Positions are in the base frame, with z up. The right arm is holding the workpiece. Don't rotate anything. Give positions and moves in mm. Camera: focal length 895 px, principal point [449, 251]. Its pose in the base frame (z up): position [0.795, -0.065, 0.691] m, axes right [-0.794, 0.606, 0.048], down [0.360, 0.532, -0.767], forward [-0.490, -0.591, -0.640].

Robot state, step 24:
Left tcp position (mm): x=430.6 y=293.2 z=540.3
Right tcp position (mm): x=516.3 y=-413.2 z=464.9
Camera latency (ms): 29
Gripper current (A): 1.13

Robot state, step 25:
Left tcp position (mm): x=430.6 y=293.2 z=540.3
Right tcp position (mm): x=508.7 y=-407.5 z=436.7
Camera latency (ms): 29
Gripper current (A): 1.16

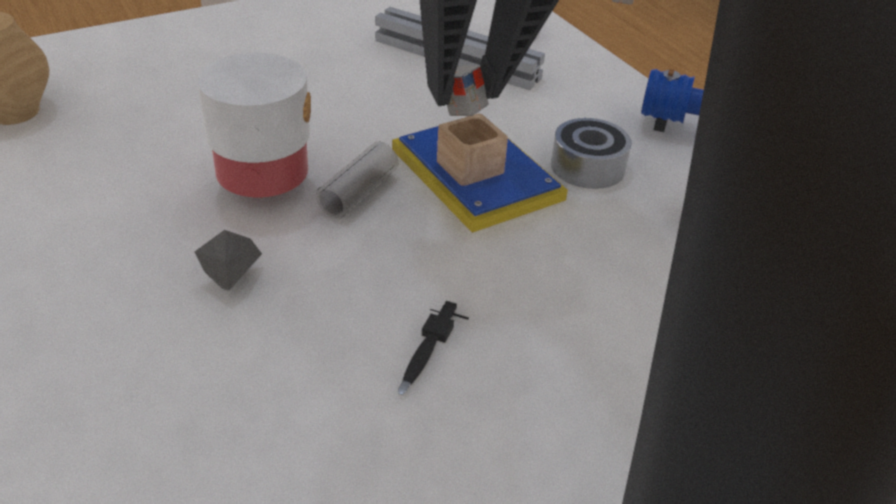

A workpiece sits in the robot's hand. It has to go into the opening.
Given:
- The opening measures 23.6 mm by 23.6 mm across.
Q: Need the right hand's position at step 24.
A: x=516.3 y=-413.2 z=464.9

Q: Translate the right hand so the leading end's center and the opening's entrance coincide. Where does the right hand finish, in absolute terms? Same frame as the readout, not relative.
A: x=510.1 y=-401.3 z=426.4

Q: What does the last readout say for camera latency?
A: 29 ms
